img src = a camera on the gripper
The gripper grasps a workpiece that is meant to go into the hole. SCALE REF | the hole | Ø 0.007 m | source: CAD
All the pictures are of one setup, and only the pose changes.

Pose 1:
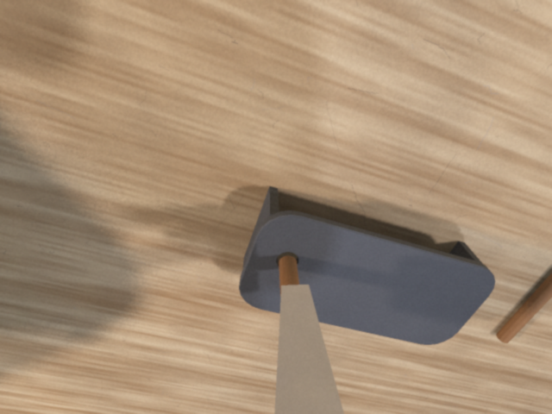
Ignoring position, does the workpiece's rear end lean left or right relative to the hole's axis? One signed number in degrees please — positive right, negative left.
0
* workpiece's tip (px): [287, 262]
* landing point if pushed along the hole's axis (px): [287, 261]
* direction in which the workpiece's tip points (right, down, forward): [-0.03, -0.50, 0.86]

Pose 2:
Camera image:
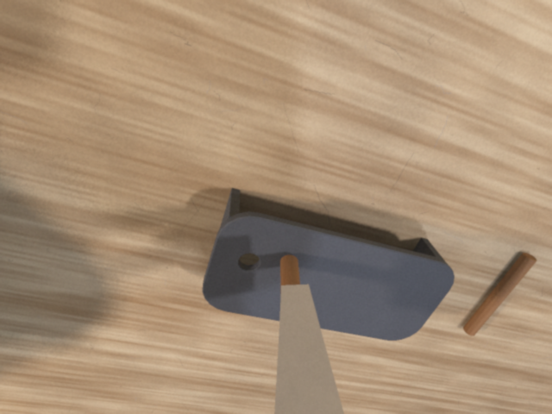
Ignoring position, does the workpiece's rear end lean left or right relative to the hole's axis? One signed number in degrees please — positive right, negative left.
-4
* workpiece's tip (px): [289, 261]
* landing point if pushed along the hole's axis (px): [288, 258]
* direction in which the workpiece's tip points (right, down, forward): [-0.01, -0.51, 0.86]

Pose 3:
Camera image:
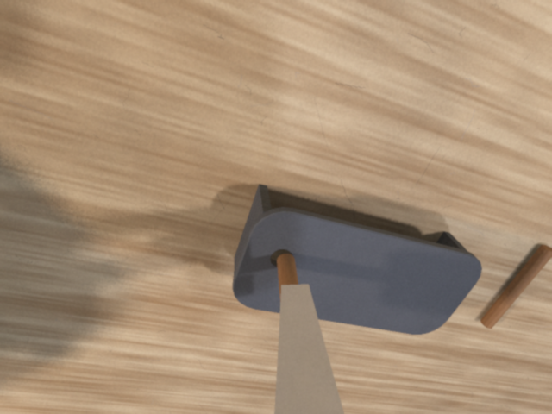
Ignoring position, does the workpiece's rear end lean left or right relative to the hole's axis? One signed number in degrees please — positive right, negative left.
-3
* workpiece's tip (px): [285, 259]
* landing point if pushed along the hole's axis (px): [285, 259]
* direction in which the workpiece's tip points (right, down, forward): [-0.06, -0.53, 0.85]

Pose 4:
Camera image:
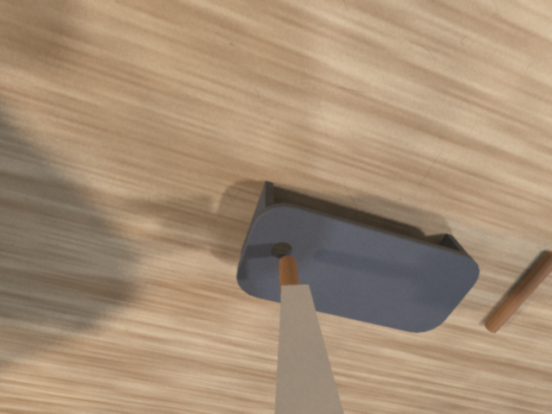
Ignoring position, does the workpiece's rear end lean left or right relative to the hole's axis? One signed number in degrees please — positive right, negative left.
0
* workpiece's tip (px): [287, 262]
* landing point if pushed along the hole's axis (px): [286, 248]
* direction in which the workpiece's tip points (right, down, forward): [-0.03, -0.50, 0.86]

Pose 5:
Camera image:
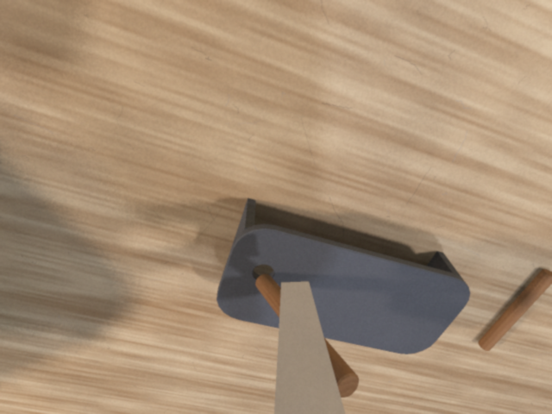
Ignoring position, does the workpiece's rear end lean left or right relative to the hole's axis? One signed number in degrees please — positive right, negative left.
21
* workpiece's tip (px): [263, 281]
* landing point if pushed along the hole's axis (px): [263, 276]
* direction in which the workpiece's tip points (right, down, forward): [-0.39, -0.26, 0.88]
